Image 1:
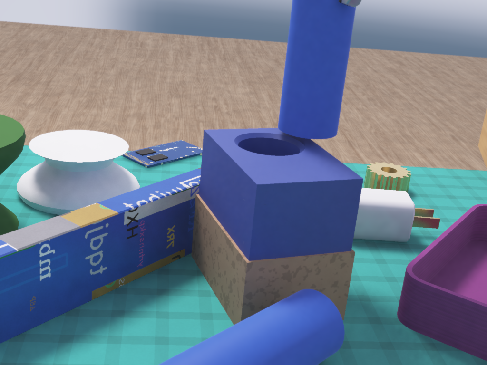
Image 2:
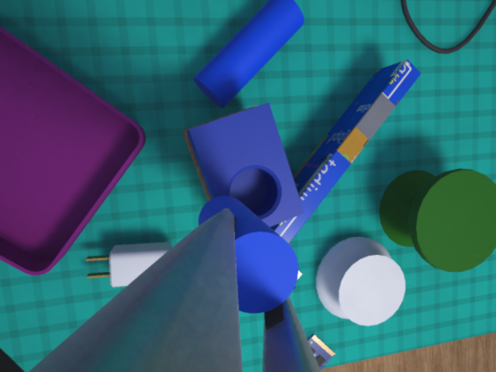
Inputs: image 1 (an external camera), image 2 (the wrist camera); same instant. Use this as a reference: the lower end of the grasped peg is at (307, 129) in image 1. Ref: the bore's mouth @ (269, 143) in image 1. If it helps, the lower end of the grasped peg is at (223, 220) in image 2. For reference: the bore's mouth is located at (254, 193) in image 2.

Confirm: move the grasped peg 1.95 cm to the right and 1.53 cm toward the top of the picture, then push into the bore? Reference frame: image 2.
Yes. It's already straight, so go ahead.
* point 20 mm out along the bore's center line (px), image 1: (274, 103)
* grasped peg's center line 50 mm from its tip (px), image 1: (320, 28)
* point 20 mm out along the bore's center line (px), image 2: (263, 198)
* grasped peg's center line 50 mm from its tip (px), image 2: (239, 244)
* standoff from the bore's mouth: 0.39 cm
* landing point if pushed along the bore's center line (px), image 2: (222, 219)
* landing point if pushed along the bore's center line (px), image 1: (306, 137)

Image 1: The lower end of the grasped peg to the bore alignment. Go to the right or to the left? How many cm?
left, 1.75 cm

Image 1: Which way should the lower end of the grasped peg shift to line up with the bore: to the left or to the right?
left

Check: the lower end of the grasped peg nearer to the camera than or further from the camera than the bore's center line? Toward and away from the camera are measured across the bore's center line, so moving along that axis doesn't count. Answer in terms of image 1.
further

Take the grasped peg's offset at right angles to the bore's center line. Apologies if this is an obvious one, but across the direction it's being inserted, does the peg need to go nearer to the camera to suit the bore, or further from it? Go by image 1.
nearer
